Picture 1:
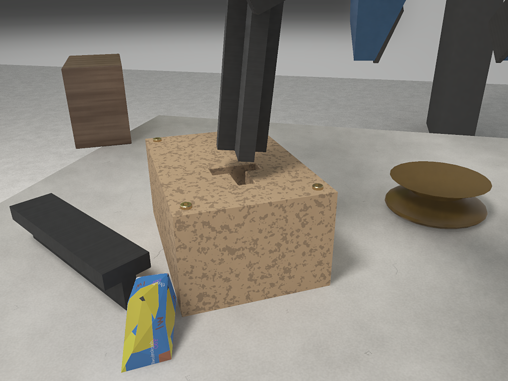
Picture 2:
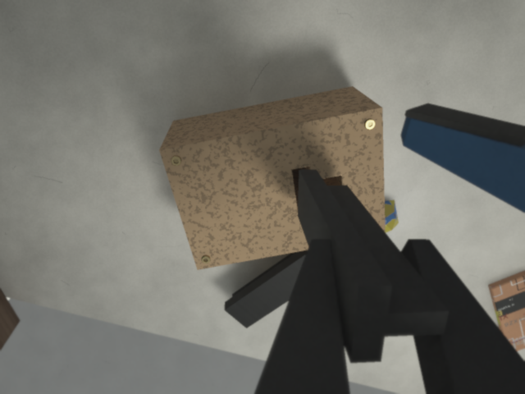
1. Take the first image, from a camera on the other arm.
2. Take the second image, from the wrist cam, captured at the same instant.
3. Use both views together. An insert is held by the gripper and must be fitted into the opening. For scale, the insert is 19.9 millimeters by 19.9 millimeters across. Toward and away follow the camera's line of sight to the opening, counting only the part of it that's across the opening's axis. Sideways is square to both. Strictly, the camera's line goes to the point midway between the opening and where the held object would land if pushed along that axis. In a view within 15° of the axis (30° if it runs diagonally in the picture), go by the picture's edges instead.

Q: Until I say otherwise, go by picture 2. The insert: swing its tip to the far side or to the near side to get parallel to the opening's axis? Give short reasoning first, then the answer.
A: If it were straight, the insert would be seen about 29° from end-on
It's seen about 24° from end-on
Its tail end leans 29 - 24 = 5° to the near side, so its tip points to the far side
Final answer: near side

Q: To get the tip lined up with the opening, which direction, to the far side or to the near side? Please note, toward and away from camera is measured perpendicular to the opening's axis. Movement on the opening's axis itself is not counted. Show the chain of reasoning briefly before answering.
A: Picture 2: tip at (322, 192), opening at (318, 187)
Picture 1: tip at (243, 153), opening at (239, 174)
Let g be the gap along the axis, d the offset away from picture 2's camera, and s the offset to the right in picture 2
s ≈ 0.5 mm
In picture 2 it looks 2.8 mm out along the axis: 0.48 g + 0.88 d = 2.8
In picture 1 it looks 8.3 mm out along the axis: 0.93 g - 0.2 d - 0.32 s = 8.3
Solving: g = 8.8 mm, d = -1.6 mm
Final answer: far side

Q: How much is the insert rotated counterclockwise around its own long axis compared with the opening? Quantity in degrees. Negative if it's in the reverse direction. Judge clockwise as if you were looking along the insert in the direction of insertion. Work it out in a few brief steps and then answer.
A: Across its tip, its midline runs from (298, 193) to (346, 192)
Matched to the opening, that would run from (298, 197) to (346, 188)
So it's rolled about 10° clockwise
Final answer: -10

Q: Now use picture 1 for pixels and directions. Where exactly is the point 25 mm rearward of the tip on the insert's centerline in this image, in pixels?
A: (249, 90)

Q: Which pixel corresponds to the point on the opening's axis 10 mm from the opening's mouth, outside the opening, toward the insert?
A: (238, 150)

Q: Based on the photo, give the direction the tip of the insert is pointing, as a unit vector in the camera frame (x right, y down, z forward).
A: [-0.10, 0.91, 0.39]

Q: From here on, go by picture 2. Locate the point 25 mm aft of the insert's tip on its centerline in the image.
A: (337, 217)

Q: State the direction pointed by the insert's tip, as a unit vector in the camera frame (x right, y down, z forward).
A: [-0.06, -0.37, 0.93]

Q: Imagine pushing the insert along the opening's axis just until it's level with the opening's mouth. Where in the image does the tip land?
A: (318, 183)

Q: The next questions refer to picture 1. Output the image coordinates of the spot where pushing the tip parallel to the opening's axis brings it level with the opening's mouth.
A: (243, 173)
